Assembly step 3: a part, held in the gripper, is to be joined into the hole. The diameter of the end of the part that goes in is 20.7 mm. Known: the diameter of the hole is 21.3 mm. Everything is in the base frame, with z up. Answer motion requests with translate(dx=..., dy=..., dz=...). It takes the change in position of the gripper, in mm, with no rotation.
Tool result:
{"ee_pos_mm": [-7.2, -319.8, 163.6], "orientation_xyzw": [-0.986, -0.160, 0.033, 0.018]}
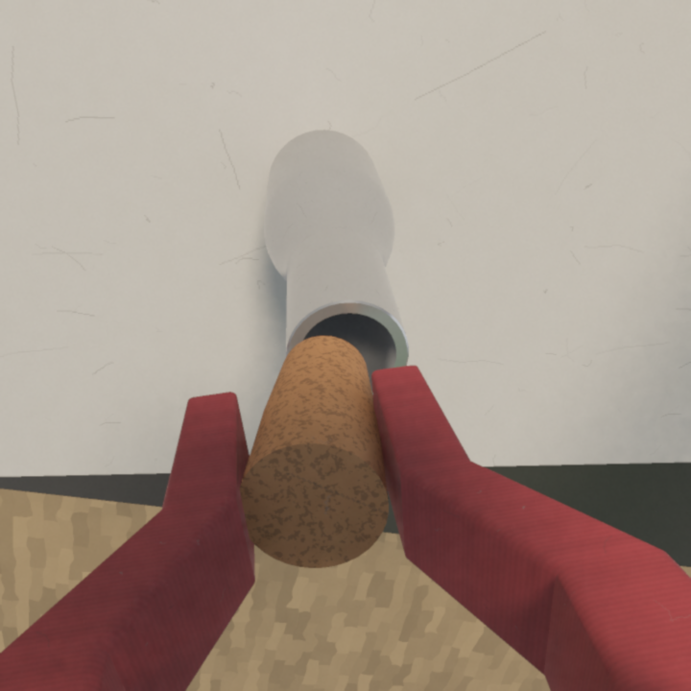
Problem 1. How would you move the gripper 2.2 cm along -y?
translate(dx=0.0, dy=-22.0, dz=0.0)

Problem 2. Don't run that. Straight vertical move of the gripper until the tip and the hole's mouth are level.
translate(dx=0.0, dy=0.0, dz=-9.9)
